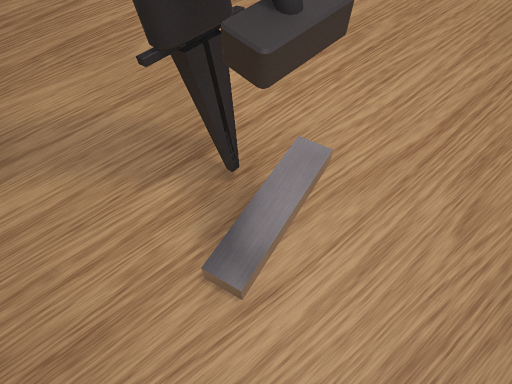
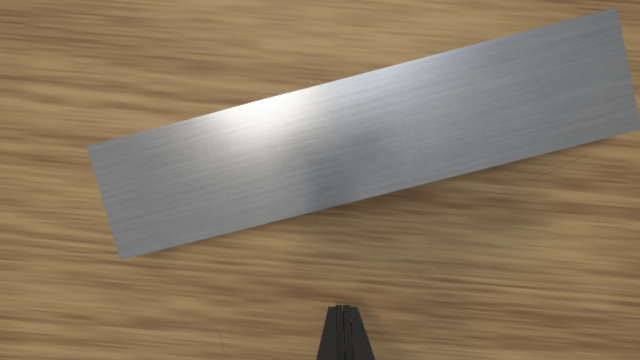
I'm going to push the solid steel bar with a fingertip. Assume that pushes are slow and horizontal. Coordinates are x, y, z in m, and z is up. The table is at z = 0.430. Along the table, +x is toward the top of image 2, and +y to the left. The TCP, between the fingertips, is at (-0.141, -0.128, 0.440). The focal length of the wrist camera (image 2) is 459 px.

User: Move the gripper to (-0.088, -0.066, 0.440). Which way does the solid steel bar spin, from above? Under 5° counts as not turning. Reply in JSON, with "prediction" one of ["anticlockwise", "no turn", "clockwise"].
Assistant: {"prediction": "clockwise"}

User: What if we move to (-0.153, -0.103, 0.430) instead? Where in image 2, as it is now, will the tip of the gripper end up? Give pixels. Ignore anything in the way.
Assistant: (265, 337)

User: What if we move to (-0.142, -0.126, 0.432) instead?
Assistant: (335, 309)
